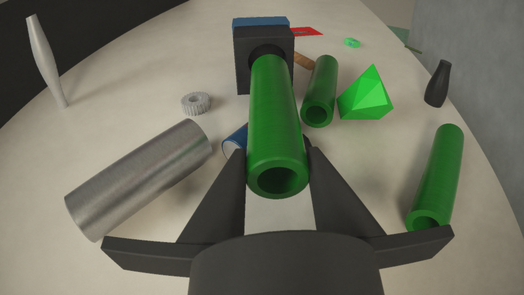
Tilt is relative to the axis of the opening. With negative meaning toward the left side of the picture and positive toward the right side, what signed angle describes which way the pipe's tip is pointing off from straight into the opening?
+3.2°

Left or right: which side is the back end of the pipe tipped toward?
Left

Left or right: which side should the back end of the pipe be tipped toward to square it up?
Right
